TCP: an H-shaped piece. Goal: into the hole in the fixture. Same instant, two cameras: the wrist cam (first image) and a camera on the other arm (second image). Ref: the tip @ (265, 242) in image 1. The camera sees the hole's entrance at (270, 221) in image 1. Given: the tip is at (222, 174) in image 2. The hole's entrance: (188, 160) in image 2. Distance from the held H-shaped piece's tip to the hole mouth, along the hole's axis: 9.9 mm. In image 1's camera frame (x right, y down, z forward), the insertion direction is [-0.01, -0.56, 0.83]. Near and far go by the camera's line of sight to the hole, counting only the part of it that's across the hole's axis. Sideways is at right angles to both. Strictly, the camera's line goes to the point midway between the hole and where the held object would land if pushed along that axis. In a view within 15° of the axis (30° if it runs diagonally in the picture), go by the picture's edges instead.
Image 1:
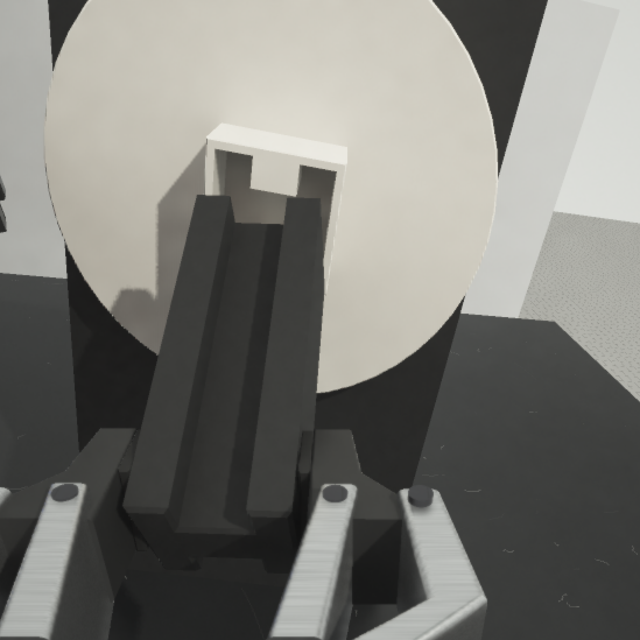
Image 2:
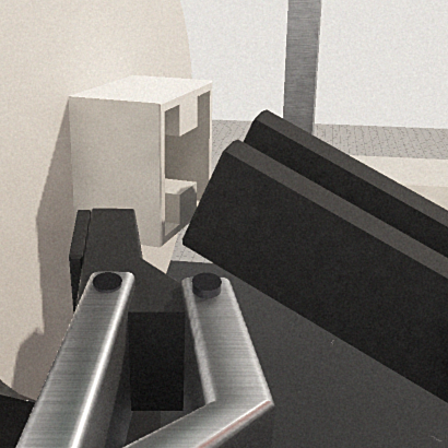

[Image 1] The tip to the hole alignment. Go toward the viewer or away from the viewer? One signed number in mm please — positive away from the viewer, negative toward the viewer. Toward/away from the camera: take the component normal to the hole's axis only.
-2.9
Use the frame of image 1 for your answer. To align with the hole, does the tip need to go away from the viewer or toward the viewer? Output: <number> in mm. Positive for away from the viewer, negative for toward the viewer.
-2.9
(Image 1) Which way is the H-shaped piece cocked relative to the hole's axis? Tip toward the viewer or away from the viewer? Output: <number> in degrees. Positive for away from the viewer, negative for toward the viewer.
-24
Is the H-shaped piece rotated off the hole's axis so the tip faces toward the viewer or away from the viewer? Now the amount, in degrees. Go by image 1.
24 deg toward
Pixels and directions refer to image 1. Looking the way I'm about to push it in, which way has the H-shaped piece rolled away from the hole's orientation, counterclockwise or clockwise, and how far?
Counterclockwise, 9°.
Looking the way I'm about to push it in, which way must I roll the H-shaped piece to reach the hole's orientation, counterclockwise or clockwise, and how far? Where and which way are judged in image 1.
Clockwise, 9°.
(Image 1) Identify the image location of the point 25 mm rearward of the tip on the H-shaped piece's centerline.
(255, 310)
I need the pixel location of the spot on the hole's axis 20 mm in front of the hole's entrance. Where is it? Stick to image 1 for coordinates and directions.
(262, 242)
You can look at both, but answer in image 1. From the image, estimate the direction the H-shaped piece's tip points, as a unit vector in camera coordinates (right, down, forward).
[0.03, -0.86, 0.52]
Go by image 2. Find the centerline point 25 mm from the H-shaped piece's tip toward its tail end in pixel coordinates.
(302, 220)
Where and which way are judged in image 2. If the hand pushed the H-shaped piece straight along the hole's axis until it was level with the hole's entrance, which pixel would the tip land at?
(188, 170)
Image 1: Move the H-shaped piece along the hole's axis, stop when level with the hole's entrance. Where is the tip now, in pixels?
(269, 232)
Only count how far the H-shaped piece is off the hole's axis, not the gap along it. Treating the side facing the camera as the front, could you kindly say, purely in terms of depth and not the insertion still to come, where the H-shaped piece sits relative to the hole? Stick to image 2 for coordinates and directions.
Behind it
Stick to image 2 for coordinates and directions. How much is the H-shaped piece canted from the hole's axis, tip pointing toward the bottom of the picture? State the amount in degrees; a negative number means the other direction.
-23
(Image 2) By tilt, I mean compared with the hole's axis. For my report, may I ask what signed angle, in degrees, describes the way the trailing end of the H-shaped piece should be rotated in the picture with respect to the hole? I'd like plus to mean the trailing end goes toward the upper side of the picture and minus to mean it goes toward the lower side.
+23°
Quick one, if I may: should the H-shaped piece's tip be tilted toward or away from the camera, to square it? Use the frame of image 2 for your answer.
Away
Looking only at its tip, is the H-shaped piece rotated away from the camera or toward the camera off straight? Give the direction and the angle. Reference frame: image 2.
Toward the camera, 10°
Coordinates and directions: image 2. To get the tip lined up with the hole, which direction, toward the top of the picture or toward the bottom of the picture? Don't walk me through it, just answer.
Up
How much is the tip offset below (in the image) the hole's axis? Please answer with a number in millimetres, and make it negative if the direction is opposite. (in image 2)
2.9
